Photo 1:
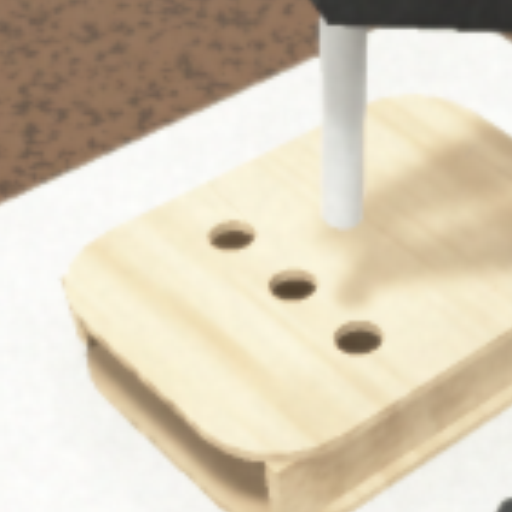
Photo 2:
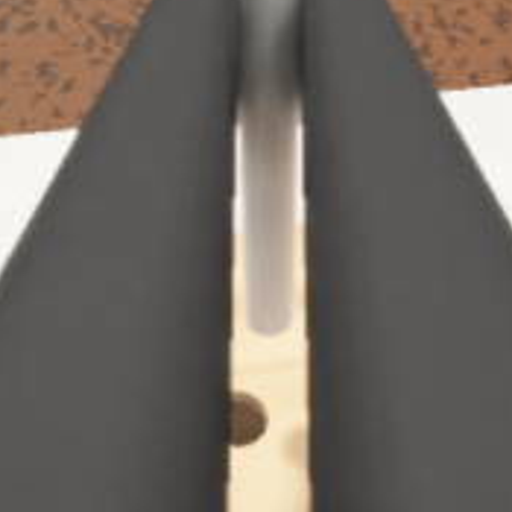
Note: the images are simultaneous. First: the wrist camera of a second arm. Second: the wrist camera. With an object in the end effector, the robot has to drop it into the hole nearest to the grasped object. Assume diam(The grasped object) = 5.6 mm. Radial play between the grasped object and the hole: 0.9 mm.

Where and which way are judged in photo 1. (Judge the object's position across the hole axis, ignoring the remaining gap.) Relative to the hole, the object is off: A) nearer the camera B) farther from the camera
B

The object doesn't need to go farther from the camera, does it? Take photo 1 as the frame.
No, it doesn't.

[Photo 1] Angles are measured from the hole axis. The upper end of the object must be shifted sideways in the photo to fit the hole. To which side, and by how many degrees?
Left, 4°

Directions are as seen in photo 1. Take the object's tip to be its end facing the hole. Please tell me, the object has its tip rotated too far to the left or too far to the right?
Too far to the left.

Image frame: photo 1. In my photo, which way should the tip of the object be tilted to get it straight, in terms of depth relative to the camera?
Toward the camera

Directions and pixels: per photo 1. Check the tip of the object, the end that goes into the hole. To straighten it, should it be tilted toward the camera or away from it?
Toward the camera
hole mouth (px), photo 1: (358, 337)
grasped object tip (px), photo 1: (342, 214)
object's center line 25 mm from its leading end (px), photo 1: (343, 56)
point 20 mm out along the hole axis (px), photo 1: (348, 229)
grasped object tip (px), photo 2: (269, 313)
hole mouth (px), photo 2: (238, 418)
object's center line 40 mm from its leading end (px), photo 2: (269, 58)
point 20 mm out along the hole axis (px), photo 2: (249, 317)
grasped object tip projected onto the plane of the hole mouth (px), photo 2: (255, 420)
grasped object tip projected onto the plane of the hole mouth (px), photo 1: (353, 328)
